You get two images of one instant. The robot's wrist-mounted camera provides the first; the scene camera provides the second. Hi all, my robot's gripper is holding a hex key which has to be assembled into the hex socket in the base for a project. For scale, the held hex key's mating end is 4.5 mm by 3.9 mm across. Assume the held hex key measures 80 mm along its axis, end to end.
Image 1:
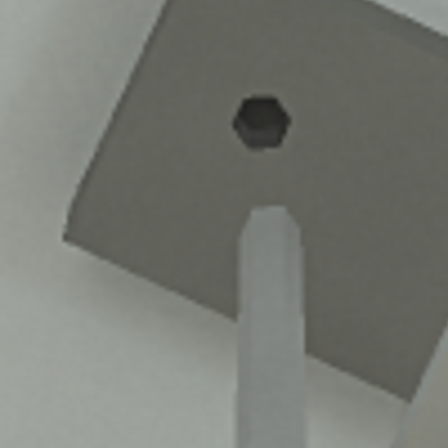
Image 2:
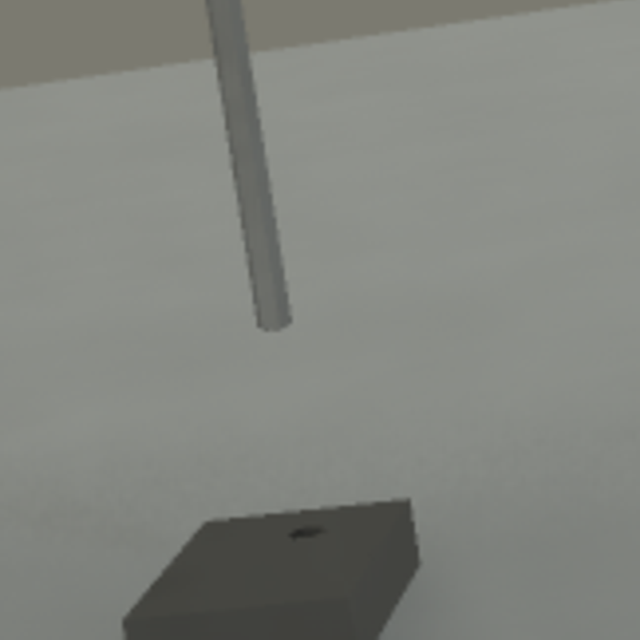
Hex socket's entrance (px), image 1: [261, 122]
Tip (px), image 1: [270, 231]
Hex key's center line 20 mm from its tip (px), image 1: [270, 334]
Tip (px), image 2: [275, 327]
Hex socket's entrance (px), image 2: [307, 532]
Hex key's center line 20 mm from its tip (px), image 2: [250, 168]
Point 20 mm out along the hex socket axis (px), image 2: [282, 373]
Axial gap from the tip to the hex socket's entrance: 2.60 cm
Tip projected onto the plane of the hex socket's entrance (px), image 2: [308, 533]
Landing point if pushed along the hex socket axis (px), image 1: [270, 123]

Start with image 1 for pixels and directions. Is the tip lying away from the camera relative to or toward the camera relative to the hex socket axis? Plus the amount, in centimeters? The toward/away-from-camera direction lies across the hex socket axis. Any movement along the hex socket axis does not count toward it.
0.01 cm away

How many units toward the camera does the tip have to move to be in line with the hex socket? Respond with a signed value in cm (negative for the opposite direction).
0.01

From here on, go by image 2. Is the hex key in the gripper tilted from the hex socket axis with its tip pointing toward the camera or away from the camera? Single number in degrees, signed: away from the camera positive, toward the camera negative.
0
